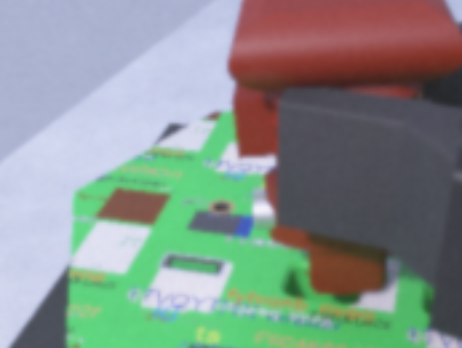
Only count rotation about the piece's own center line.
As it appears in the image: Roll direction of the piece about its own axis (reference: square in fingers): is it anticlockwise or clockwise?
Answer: Anticlockwise
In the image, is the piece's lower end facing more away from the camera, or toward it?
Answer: Away
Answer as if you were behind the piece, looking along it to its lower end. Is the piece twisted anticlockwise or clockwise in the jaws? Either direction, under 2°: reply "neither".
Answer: Anticlockwise
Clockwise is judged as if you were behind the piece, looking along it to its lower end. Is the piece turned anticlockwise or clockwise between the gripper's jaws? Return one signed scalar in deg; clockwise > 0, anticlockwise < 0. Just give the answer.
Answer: -13
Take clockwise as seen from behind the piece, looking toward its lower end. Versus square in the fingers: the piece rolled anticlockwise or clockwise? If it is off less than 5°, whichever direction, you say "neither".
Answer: Anticlockwise
